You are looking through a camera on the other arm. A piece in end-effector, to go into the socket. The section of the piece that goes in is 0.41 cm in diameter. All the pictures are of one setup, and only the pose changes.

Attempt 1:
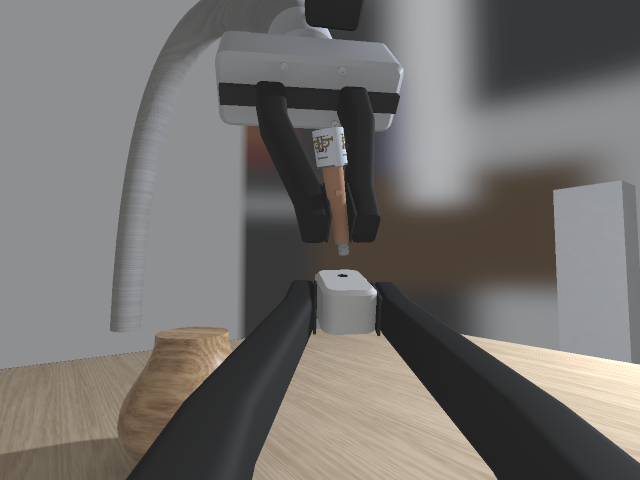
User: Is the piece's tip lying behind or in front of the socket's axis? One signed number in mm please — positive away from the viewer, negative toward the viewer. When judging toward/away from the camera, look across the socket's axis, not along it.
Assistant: -2.1

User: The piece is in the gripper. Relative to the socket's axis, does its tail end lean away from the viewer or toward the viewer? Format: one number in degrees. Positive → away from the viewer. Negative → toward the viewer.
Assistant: -3

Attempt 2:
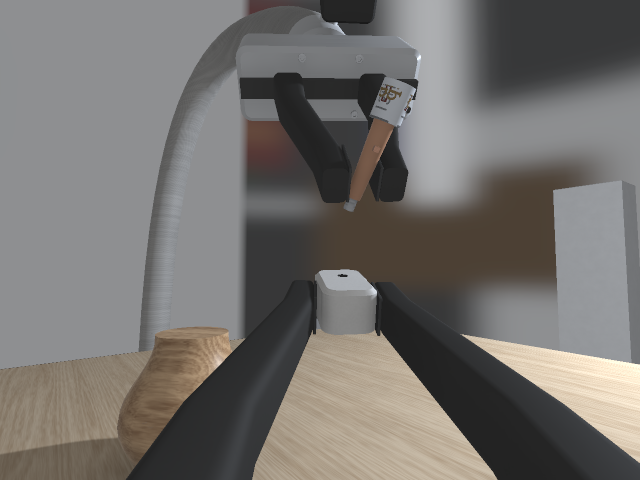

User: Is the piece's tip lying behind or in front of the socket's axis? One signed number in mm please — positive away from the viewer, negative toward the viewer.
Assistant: -2.9

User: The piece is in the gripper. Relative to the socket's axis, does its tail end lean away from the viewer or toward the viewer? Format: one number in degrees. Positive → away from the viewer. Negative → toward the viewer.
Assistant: -7

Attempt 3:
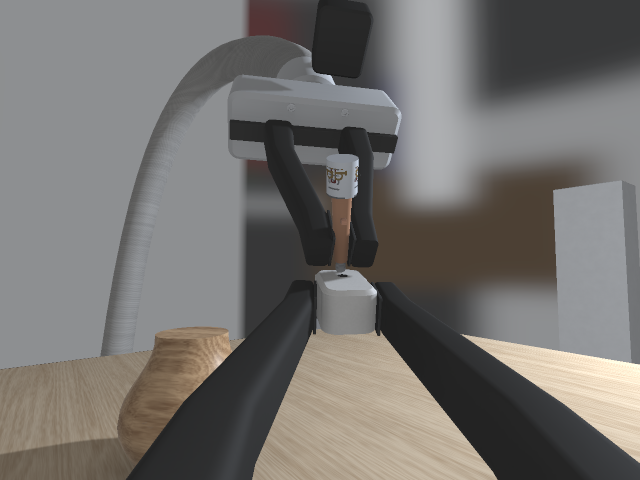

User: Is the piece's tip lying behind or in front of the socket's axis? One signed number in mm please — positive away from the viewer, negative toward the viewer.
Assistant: 6.2

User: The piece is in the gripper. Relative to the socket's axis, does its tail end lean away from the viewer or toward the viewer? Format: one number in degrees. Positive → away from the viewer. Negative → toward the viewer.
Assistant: -18

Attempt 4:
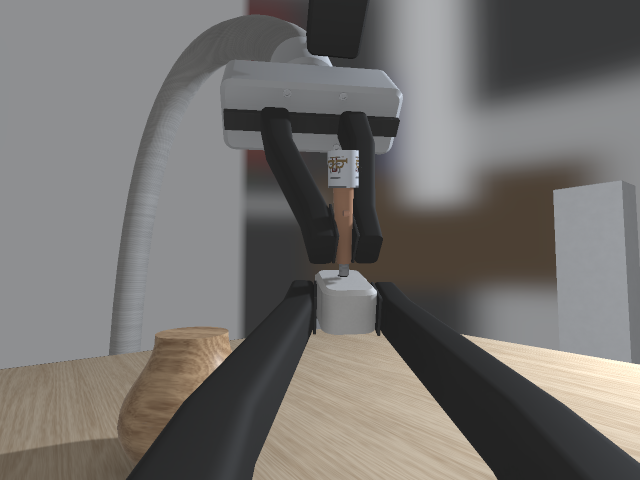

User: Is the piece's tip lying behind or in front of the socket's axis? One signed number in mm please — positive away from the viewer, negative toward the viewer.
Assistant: -3.0

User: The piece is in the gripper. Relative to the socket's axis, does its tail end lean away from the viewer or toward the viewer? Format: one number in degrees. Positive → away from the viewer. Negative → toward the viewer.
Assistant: 1

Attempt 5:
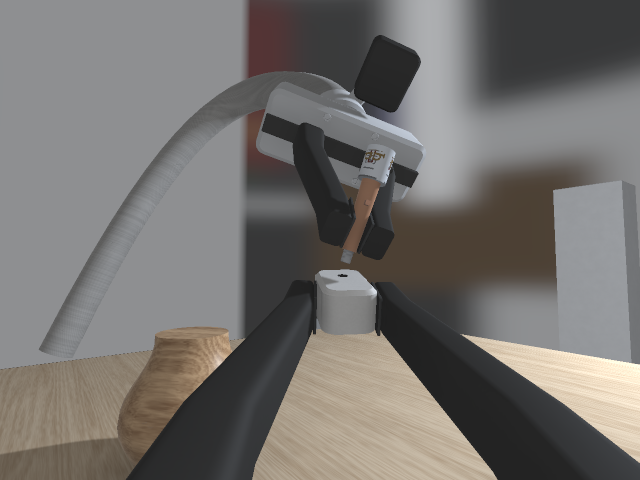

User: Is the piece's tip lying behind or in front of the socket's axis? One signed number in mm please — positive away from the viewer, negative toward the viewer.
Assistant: -1.3

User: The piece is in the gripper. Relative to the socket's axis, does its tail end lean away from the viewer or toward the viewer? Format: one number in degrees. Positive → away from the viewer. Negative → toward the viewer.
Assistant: 14

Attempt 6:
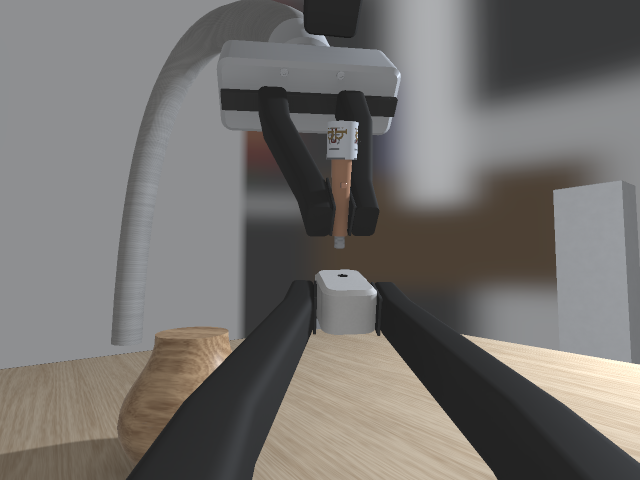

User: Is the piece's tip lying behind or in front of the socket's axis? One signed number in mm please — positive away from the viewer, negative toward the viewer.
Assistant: -0.4

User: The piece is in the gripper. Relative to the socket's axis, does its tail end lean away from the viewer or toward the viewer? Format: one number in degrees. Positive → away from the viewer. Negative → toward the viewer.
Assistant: -1

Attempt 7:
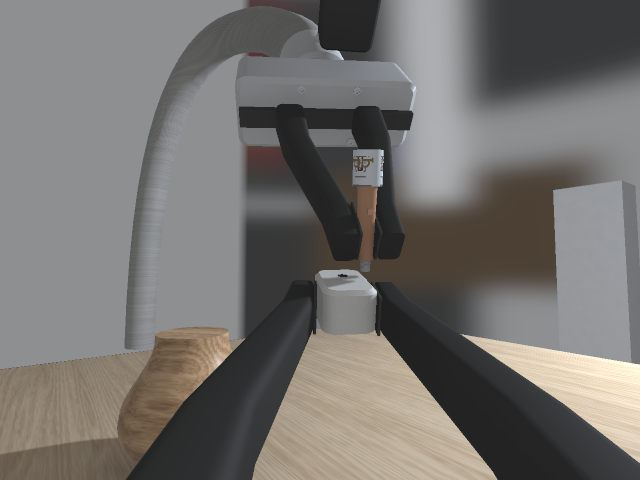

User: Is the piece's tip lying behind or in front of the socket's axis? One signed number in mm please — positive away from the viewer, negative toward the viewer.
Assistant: 1.9

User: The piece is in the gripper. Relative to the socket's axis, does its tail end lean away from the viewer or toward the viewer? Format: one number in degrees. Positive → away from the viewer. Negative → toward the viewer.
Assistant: -1

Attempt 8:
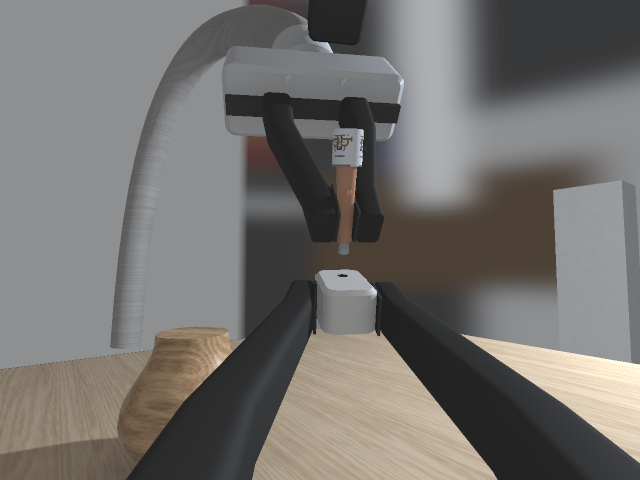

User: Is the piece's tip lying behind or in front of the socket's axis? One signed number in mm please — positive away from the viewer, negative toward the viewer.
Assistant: 0.0

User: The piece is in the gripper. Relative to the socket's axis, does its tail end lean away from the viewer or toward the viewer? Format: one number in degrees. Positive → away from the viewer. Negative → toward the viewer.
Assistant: 0
